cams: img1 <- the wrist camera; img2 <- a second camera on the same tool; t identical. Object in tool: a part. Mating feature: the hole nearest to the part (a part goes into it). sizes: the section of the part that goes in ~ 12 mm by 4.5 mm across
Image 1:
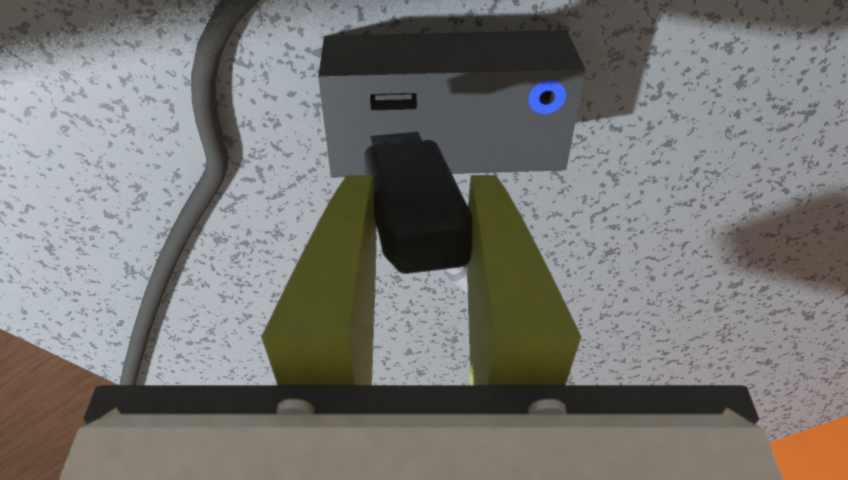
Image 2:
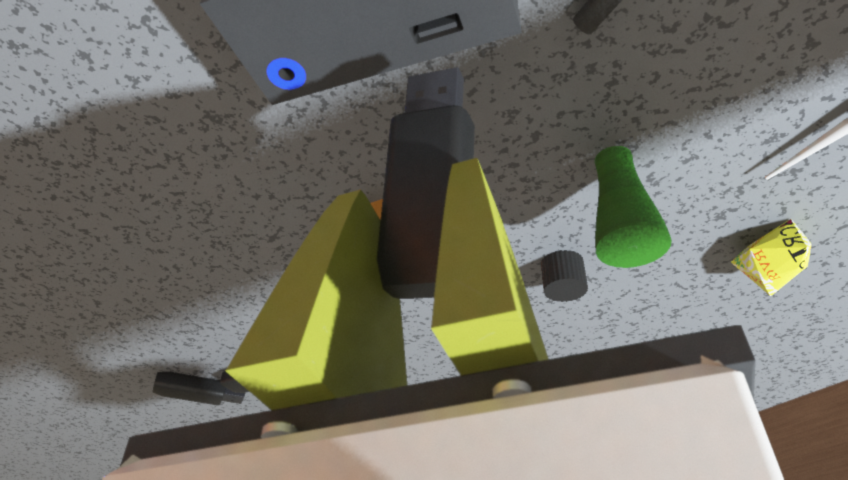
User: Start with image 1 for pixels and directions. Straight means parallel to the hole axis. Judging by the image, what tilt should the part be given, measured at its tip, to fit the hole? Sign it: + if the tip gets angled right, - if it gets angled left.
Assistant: 7°
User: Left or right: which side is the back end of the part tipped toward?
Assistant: Right
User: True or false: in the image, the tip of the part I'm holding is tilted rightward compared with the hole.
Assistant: False
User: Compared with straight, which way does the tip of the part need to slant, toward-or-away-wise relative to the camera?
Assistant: Toward the camera
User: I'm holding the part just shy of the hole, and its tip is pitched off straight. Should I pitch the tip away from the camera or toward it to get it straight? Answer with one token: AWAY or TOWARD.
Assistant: TOWARD
